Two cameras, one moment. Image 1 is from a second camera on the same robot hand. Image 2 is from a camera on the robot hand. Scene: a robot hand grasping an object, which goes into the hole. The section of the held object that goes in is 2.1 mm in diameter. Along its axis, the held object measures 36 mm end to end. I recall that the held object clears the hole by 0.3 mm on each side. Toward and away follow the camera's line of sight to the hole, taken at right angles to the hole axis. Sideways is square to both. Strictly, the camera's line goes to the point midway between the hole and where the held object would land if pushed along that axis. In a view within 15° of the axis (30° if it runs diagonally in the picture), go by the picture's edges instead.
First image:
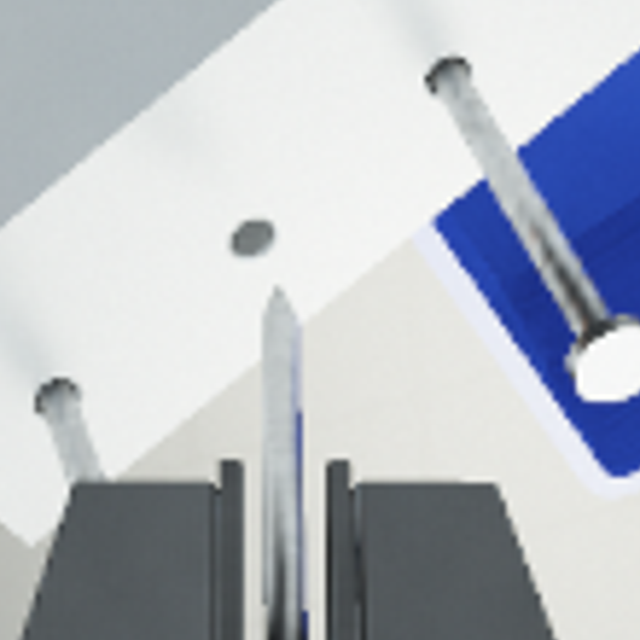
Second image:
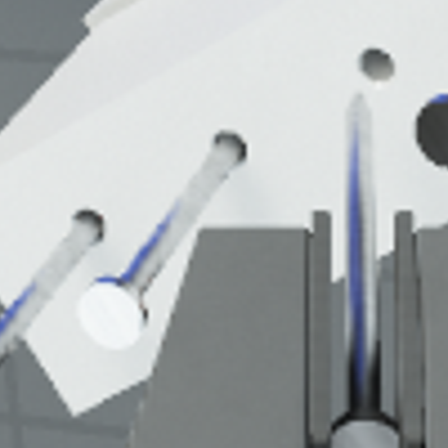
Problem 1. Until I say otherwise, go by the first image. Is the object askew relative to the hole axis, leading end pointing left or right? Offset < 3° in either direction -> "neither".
Right
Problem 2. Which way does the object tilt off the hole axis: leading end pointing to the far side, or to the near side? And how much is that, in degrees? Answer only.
14° to the far side
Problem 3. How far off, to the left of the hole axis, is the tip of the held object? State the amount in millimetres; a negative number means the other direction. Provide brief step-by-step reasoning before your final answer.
Leading end at [278, 286], hole at [253, 239]
Gap along the axis ≈ 4.0 mm
Pushed straight in, it lands at [256, 239]
Its miss has a component of 3.5 px right
Scale that way ≈ 17.29 px/mm
Offset = 3.5 / 17.29 = 0.2 mm
So: -0.2
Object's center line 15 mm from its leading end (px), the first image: [282, 457]
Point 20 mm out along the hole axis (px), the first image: [370, 492]
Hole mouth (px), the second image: [376, 67]
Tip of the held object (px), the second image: [358, 90]
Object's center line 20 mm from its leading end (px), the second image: [361, 273]
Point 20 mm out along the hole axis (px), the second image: [292, 200]
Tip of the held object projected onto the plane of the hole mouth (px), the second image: [373, 66]
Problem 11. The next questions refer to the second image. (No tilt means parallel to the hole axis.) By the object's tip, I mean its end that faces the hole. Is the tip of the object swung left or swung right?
It's swung left.
